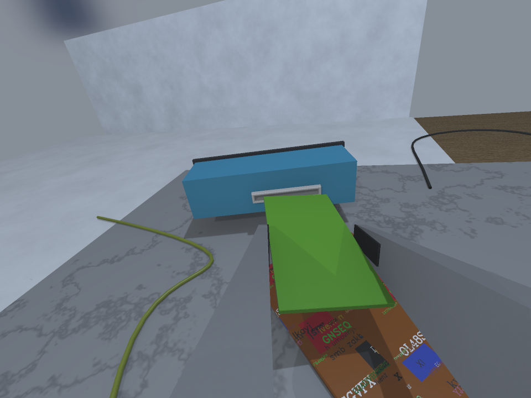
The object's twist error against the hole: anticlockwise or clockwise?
The twist error is clockwise.
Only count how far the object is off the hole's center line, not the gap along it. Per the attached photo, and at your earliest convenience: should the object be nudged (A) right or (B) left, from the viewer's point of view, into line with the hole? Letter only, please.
B
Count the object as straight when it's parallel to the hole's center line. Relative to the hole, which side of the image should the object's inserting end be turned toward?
Right
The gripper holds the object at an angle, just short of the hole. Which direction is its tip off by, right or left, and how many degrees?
Left, 4.0 degrees
